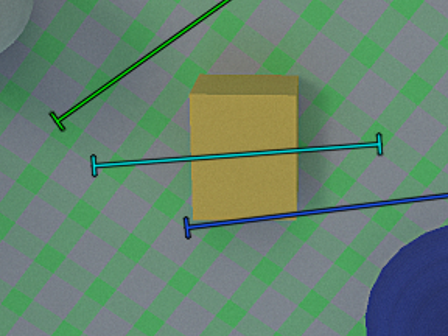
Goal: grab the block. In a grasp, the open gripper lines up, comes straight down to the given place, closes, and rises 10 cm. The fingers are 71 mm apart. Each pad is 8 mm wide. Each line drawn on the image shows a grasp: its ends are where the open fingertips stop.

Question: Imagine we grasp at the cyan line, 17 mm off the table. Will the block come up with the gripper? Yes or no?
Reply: Yes
